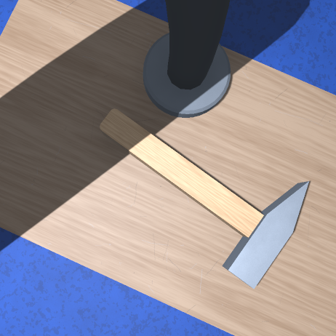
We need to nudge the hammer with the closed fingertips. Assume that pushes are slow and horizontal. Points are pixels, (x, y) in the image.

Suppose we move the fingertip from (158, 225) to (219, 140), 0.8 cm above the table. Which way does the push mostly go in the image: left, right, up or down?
up

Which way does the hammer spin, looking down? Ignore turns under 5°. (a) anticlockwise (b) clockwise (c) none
b
